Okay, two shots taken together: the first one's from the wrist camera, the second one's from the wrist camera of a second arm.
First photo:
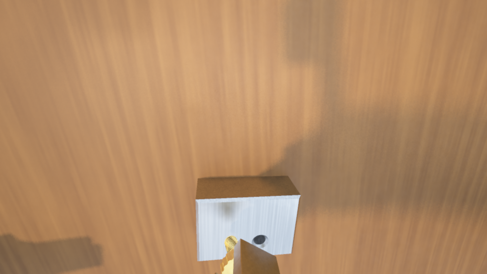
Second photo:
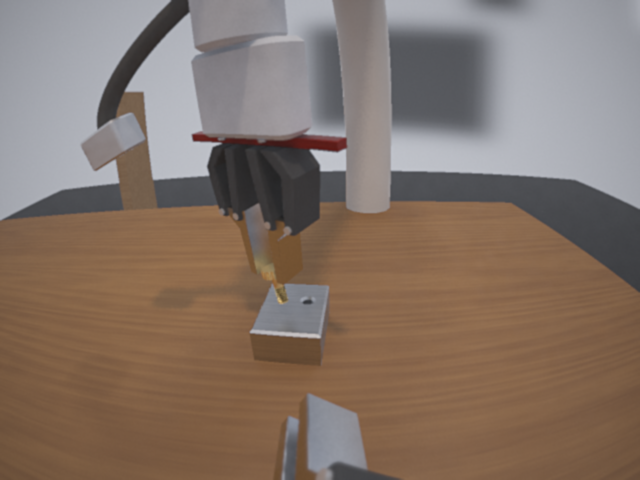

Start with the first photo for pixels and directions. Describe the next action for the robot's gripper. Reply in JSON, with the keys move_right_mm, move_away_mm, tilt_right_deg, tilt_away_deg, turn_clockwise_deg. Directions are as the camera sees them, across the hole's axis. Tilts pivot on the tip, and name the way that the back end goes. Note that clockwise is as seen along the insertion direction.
{"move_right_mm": 18.7, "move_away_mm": 18.4, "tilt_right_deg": -8, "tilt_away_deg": 10, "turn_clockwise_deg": 0}
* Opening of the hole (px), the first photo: (260,241)
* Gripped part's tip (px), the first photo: (230,241)
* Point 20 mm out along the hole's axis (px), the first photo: (266,266)
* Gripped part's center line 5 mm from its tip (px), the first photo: (232,246)
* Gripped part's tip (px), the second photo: (283,301)
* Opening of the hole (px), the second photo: (307,300)
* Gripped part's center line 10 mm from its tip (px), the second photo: (279,289)
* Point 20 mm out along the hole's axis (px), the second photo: (306,278)
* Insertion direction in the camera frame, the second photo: [0.02, 0.92, 0.39]
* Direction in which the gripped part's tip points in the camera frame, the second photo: [0.21, 0.94, 0.26]
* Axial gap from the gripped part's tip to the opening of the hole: 12 mm
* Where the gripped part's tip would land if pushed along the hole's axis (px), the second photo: (284,315)
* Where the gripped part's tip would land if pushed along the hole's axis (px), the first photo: (229,227)
